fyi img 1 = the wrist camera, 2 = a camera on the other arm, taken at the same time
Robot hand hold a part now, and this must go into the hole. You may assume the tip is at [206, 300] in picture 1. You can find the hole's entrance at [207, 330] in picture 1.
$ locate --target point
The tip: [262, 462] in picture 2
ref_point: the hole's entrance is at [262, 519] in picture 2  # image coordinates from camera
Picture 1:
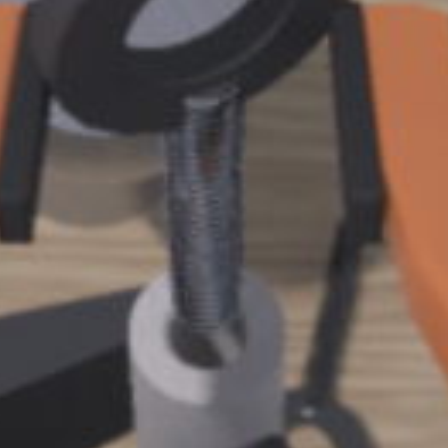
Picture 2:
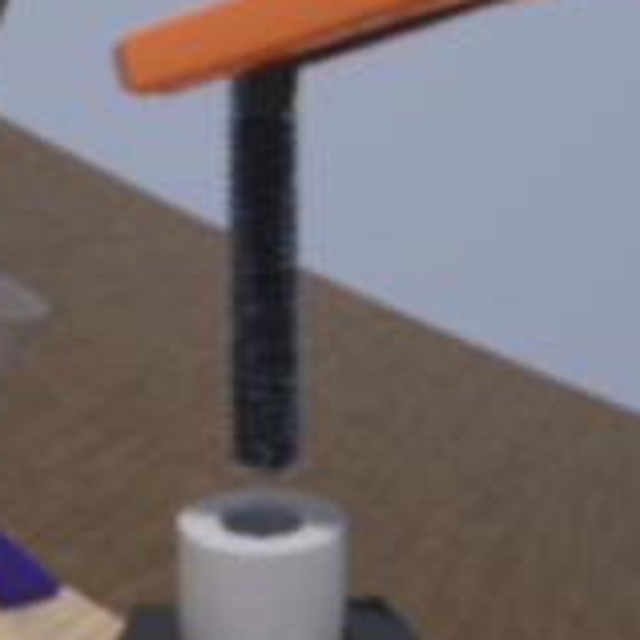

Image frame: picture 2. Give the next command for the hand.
It's lined up and straight, so guide it straight in.
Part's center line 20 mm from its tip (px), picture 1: [203, 163]
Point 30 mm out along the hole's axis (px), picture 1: [205, 125]
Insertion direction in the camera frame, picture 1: [0.00, 0.70, 0.71]
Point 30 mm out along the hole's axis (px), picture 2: [263, 157]
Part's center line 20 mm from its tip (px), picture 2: [262, 220]
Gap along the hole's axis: 5.1 mm
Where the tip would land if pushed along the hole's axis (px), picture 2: [262, 519]
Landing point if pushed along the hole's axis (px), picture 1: [206, 330]
